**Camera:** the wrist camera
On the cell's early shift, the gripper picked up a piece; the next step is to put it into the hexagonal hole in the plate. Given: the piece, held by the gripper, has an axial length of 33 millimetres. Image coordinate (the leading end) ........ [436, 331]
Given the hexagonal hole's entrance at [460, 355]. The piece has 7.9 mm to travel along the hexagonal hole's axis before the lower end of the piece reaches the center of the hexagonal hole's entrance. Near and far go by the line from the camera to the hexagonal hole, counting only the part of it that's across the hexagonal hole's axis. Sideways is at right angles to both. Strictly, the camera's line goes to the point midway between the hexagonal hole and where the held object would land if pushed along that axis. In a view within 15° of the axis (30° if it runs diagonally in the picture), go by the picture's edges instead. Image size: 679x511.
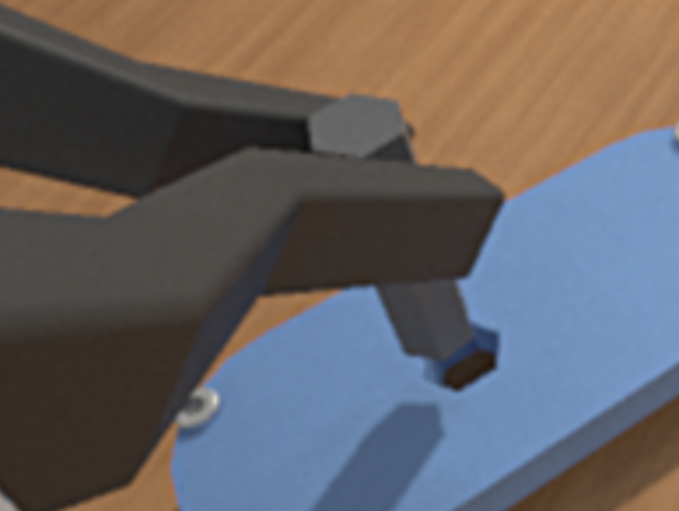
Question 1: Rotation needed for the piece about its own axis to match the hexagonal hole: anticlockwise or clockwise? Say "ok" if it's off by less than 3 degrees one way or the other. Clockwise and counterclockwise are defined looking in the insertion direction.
clockwise
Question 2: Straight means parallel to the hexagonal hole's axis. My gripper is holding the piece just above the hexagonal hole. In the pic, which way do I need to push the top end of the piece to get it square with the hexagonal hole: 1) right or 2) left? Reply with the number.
2
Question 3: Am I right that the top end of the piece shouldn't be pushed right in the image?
Yes
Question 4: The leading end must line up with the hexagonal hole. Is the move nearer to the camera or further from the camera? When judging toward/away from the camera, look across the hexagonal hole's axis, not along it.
further
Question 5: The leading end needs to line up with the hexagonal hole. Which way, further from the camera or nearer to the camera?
further
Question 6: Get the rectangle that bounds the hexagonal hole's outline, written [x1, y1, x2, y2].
[421, 322, 498, 390]
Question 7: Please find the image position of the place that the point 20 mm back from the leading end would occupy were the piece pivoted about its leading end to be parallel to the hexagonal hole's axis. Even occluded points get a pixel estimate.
[366, 227]
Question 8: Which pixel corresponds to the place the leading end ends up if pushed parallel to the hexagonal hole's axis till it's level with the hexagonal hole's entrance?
[459, 365]
